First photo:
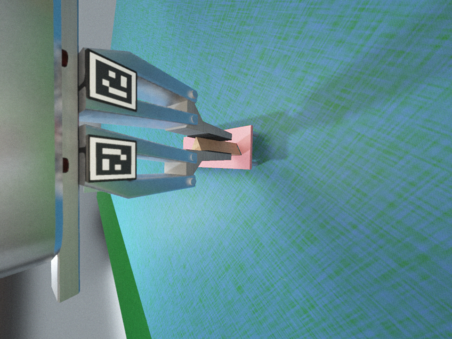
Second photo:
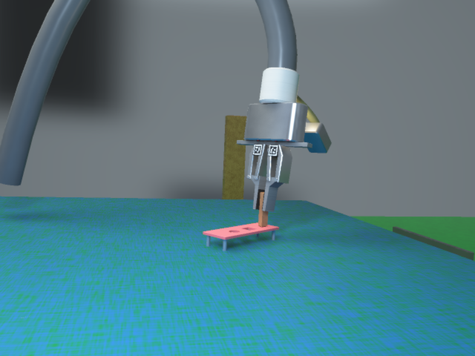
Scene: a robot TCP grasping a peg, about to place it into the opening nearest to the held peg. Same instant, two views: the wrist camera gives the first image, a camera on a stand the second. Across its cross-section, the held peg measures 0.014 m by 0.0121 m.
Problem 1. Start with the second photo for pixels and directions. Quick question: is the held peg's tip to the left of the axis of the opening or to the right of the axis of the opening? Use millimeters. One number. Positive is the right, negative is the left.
0
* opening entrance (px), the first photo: (236, 151)
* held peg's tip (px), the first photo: (235, 151)
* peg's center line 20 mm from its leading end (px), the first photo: (222, 149)
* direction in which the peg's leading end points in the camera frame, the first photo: [0.67, -0.01, 0.74]
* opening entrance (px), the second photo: (262, 226)
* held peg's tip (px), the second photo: (262, 225)
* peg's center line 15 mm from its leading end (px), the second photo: (262, 216)
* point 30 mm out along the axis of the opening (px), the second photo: (263, 206)
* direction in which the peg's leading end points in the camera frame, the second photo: [-0.05, 1.00, 0.08]
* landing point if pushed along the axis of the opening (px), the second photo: (262, 226)
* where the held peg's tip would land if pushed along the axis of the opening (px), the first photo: (235, 151)
